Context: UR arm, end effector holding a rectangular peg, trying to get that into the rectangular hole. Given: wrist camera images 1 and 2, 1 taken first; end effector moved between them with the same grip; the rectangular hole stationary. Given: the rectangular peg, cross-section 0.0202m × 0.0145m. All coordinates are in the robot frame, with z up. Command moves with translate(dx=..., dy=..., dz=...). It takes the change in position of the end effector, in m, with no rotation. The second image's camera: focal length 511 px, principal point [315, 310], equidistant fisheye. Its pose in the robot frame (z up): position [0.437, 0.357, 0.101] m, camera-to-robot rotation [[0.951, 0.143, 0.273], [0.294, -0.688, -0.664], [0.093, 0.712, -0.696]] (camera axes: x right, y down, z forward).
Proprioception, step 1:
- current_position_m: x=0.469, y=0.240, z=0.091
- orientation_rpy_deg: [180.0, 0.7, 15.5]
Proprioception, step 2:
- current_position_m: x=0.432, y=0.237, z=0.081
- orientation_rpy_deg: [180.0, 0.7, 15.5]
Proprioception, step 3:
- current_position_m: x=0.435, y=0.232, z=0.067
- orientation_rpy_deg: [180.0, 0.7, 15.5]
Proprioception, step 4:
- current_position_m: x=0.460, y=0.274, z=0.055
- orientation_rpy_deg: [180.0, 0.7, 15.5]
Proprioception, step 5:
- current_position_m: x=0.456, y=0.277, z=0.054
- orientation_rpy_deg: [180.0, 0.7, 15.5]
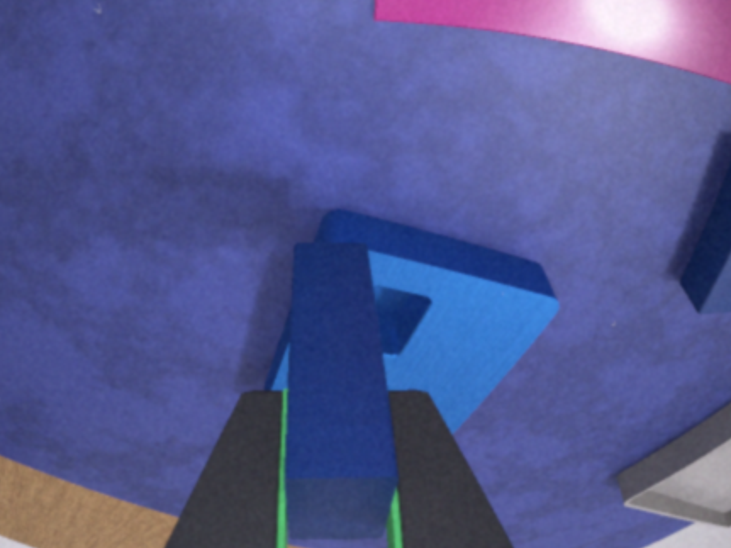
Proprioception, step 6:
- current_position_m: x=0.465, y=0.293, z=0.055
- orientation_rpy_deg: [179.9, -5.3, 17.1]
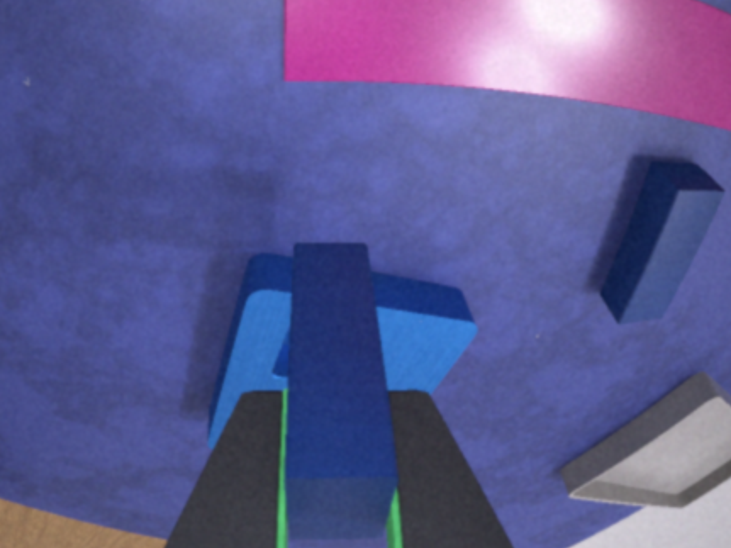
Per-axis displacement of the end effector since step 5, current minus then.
x=0.009, y=0.016, z=0.001
